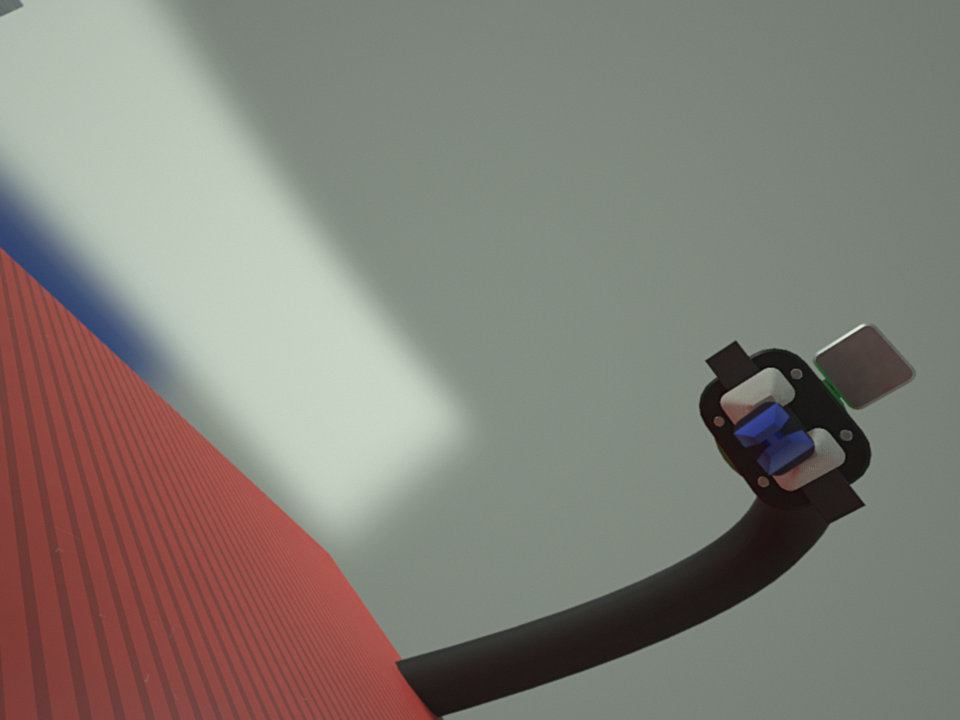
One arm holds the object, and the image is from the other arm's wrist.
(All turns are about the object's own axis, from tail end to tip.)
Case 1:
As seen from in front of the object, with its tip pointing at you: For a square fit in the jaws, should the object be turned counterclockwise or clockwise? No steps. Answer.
clockwise
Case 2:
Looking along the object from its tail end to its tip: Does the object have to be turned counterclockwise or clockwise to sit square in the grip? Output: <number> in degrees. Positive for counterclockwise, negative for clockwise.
4
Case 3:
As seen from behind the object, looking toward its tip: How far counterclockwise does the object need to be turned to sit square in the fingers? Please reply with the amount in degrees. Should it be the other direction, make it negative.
4
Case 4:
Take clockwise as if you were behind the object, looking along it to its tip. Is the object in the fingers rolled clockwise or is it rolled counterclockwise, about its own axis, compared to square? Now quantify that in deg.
4° clockwise
